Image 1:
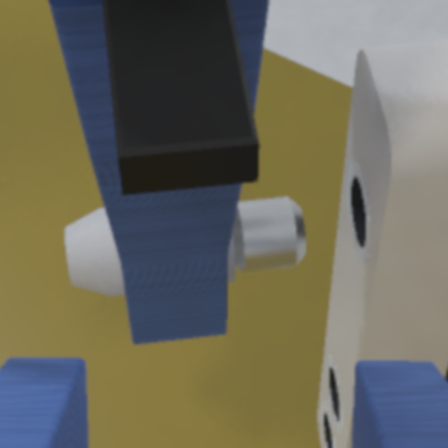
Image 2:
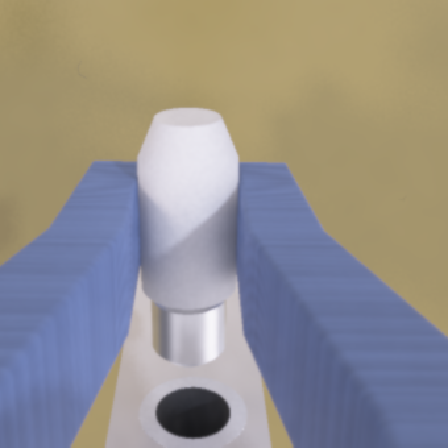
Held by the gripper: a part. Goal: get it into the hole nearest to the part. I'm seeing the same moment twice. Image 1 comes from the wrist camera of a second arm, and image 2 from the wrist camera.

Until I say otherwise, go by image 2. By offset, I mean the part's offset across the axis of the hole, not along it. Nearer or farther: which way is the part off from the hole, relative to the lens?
Farther
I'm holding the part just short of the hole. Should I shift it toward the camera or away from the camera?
I should shift it toward the camera.
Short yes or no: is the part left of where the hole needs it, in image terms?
Yes
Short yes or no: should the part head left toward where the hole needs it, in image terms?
No
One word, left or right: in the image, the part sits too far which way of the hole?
left
